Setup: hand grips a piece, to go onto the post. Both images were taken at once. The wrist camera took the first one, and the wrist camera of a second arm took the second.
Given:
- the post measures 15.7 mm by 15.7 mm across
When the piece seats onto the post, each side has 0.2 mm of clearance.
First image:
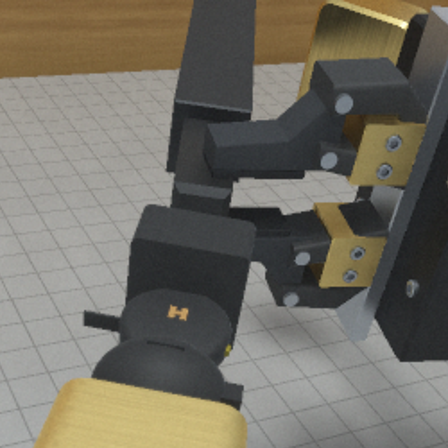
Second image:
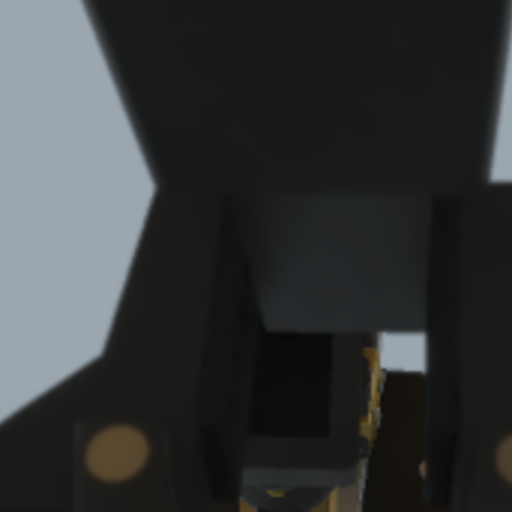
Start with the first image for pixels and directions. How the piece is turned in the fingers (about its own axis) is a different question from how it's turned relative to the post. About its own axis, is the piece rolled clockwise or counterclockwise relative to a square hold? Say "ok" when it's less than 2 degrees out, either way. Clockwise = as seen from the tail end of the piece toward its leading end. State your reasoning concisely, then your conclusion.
Across its leading end, its midline runs from [139, 251] to [247, 271]
Square in the fingers, that would run from [139, 255] to [247, 267]
So it's rolled about 5° clockwise
Answer: clockwise

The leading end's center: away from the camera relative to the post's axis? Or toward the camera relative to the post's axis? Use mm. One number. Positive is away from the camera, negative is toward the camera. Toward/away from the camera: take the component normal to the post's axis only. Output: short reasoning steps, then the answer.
The first image: leading end at [193, 261], post at [198, 216]
The second image: leading end at [269, 373], post at [349, 265]
Let g be the gap along the axis, d the offset away from the first image's camera, and s the offset to the right in the first image
s ≈ 0.0 mm
In the first image it looks 9.8 mm out along the axis: 0.51 g + 0.86 d = 9.8
In the second image it looks -11.6 mm across the axis (right is positive): 0.99 d - 0.15 s = -11.6
Solving: g = 39.0 mm, d = -11.7 mm
Answer: -11.7

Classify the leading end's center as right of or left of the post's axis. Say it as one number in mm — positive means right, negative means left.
0.0

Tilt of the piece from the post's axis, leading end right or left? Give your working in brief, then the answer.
Leading end at [193, 261]
50 mm back along its center line: [154, 409]
If it were straight, that would be at [174, 419]
The difference has a component of 20.6 px left
At about 5.67 px/mm, that's 20.6 / 5.67 = 3.6 mm
Its tail end leans asin(3.6 / 50) = 4° that way, so its leading end points right
Answer: right

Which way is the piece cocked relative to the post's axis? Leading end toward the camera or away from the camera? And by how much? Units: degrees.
away, 2 degrees

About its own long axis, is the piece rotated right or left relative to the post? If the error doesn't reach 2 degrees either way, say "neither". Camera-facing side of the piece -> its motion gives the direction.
neither
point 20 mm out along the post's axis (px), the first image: [193, 257]
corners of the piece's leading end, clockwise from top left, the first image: [144, 201], [257, 222], [237, 316], [135, 297]
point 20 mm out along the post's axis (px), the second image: [355, 328]
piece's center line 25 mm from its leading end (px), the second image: [279, 411]
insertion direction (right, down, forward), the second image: [0.02, -0.46, -0.89]
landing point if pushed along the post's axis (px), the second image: [236, 261]
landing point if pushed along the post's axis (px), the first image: [203, 175]

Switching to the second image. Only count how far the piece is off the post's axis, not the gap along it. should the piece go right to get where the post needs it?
yes
